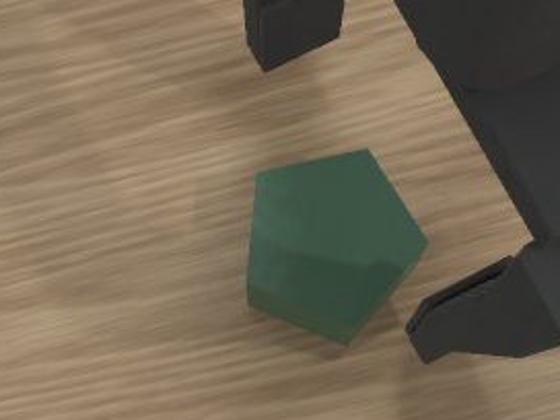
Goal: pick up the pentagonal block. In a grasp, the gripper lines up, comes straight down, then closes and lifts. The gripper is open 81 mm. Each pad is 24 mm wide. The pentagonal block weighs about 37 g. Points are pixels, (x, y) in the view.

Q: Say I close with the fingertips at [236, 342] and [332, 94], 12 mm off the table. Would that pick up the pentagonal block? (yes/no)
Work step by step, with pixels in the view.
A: Way in: clear.
The fingers overlap it by 11 mm from their tips.
Width at the pads: 45 mm
Once gripped, the pads press on it about 20° from head-on.
Weight: about 37 g
Center of mass: [327, 248], 14 mm horizontally from the middle of where it's gripped
The pads can hold that.
Answer: yes
